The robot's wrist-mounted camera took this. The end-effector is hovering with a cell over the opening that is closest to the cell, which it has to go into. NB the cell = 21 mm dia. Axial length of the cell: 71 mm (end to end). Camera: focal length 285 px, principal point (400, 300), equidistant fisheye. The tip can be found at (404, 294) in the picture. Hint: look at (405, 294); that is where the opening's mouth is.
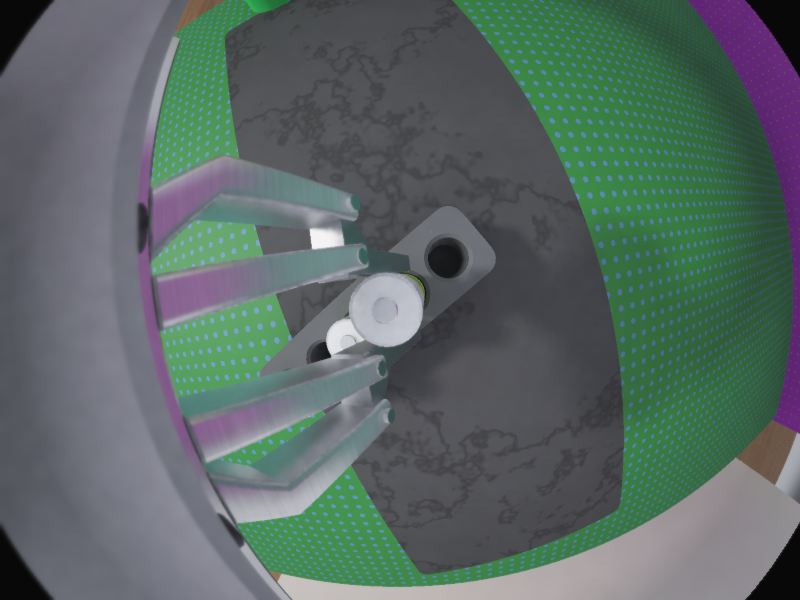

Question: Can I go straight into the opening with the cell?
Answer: Yes. It's lined up and straight, so push it straight in.
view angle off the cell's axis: 6°
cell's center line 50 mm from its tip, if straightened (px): (393, 303)
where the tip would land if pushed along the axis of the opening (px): (404, 293)
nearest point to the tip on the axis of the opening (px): (405, 294)
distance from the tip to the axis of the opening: 0 mm
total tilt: 0°
